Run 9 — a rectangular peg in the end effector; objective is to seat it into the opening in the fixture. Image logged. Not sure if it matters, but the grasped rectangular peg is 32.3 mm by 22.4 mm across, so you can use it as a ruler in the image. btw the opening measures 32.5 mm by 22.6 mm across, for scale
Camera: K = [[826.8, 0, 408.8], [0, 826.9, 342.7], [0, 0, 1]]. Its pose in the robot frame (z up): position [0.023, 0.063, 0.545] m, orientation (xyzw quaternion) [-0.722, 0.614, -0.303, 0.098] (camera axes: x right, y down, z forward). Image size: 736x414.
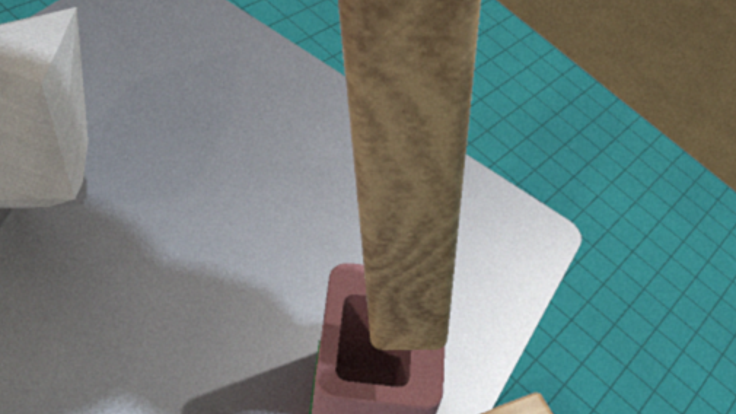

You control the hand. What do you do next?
Tilt the rectangular peg's back end 7° right and 9° farther from the camera, pivoting on its tip. Roll it 3° clockwise, as seen from its back end. Move the rectangular peg 7.4 mm left and 4.5 mm closer to the camera. Then push it straight in.
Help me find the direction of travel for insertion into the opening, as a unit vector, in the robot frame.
[0.00, -0.17, -0.98]
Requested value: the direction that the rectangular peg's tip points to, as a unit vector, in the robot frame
[0.14, -0.31, -0.94]
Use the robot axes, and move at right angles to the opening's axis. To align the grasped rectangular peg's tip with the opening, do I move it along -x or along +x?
-x
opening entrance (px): (375, 339)
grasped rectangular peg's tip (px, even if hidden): (409, 302)
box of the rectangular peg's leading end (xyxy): [374, 258, 443, 347]
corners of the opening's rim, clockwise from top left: (344, 292), (414, 301), (409, 388), (334, 379)
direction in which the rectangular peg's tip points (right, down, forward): [0.00, 0.43, 0.90]
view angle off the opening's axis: 34°
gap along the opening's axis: 16.6 mm
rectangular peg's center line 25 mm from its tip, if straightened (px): (422, 248)
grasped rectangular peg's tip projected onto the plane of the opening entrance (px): (401, 333)
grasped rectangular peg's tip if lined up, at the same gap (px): (382, 308)
